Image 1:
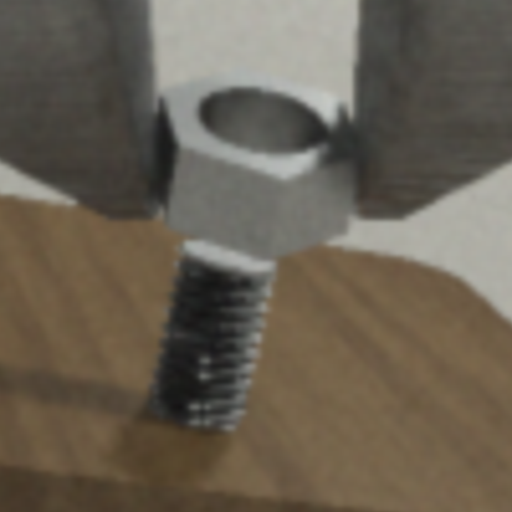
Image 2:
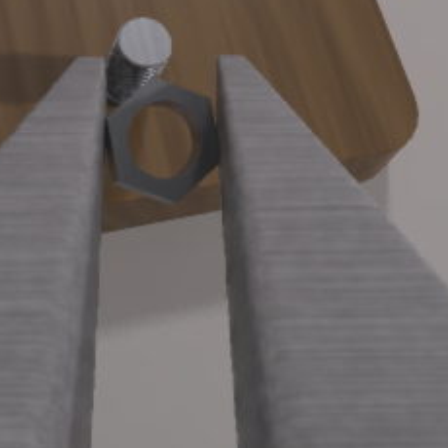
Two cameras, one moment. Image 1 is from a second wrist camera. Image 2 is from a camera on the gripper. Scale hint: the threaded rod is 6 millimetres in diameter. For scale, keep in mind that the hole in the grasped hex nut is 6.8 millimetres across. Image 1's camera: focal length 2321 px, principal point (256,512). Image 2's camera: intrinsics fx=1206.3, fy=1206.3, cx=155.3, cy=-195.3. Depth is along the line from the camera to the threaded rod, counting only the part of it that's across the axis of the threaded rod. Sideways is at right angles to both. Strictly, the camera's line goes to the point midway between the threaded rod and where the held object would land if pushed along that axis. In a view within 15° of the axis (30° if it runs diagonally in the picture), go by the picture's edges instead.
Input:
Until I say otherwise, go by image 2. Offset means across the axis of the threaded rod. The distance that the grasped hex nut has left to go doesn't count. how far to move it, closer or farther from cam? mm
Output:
farther, 12 mm

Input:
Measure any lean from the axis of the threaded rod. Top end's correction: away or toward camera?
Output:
away
